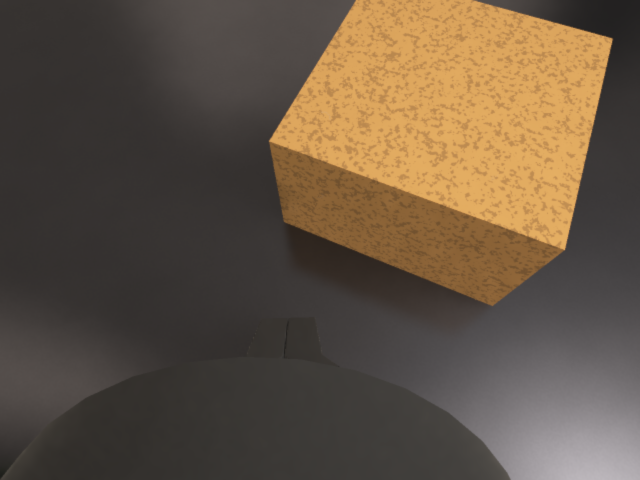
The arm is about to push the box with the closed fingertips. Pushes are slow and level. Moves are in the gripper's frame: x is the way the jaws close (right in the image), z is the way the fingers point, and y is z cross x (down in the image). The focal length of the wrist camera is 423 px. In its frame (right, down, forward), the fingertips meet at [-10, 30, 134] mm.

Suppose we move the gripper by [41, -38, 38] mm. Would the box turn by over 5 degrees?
No.
